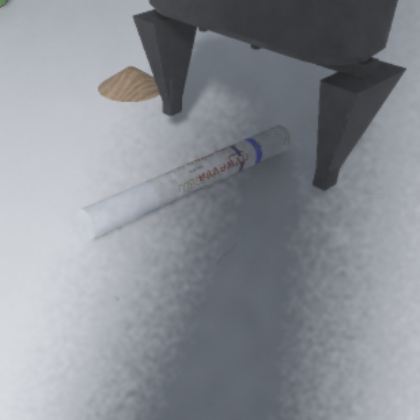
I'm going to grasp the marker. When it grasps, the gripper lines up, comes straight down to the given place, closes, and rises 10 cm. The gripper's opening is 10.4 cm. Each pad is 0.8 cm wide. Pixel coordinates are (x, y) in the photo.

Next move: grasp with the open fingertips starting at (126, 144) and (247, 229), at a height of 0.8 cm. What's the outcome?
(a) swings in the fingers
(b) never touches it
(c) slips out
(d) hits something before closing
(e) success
e
